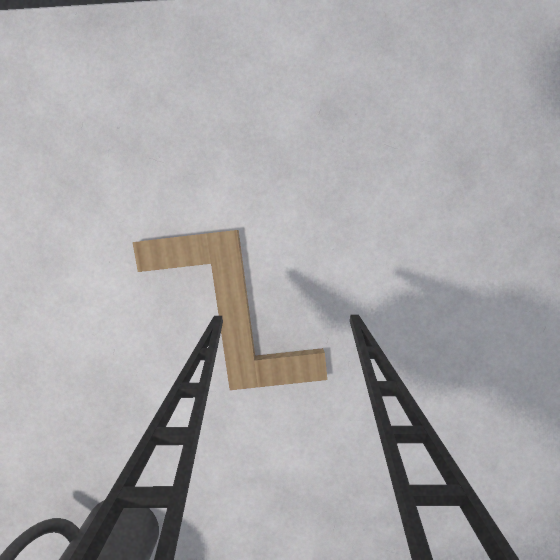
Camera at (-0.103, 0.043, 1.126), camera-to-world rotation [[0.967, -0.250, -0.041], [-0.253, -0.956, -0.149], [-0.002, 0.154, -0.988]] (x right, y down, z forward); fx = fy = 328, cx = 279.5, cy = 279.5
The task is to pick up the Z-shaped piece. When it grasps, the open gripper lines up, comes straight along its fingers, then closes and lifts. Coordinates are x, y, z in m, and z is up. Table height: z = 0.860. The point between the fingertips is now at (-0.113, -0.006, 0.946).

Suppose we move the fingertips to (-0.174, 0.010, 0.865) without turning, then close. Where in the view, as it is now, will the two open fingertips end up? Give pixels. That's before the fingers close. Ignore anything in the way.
(161, 292) and (250, 291)

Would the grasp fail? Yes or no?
No
